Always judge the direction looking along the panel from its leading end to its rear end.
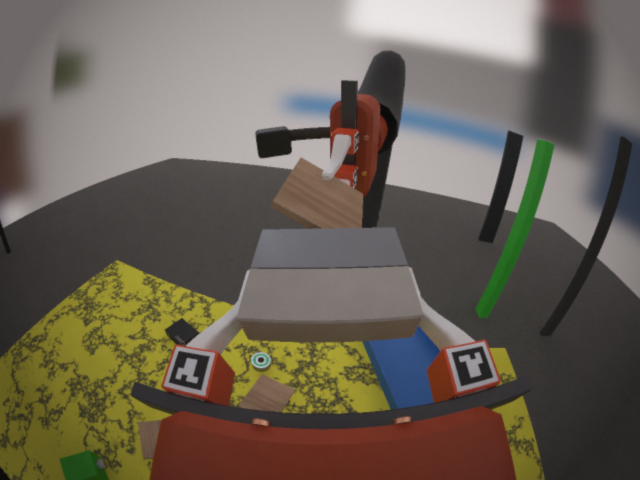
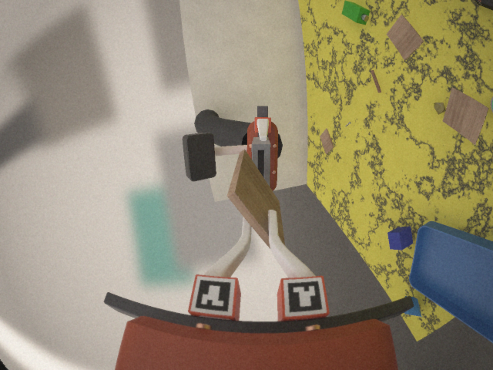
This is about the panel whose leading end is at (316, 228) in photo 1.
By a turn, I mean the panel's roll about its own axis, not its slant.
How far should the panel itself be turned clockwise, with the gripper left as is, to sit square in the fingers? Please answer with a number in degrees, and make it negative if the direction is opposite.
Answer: -31
